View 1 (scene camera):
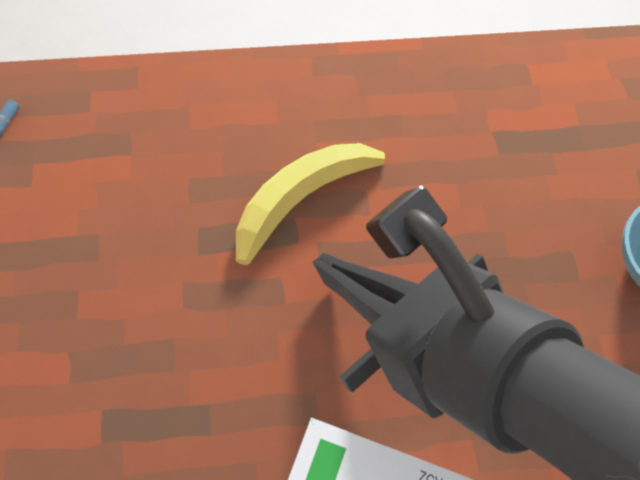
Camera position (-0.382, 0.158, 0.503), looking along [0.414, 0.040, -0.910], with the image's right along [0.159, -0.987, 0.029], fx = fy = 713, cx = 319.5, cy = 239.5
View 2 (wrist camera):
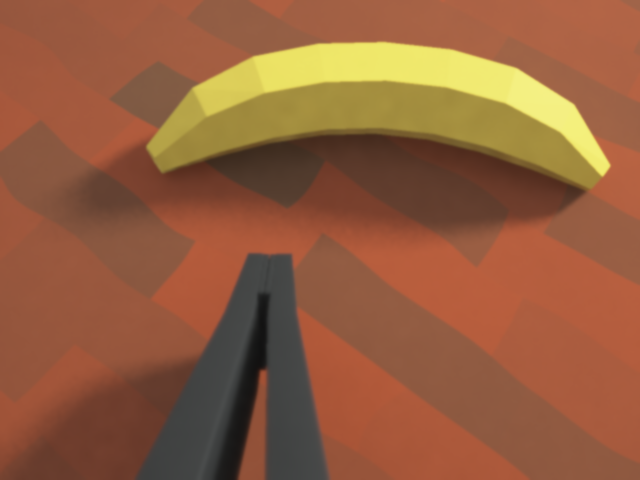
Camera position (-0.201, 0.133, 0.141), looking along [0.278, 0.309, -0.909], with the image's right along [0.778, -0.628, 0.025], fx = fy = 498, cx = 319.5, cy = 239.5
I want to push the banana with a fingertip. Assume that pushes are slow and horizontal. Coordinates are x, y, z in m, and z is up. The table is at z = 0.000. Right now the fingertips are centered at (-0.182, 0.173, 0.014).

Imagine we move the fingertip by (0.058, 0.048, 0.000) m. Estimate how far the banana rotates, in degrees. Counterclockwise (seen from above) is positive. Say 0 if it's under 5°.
-20

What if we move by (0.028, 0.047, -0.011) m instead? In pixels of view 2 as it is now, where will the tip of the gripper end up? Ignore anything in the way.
(256, 147)

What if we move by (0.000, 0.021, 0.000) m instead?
(227, 236)
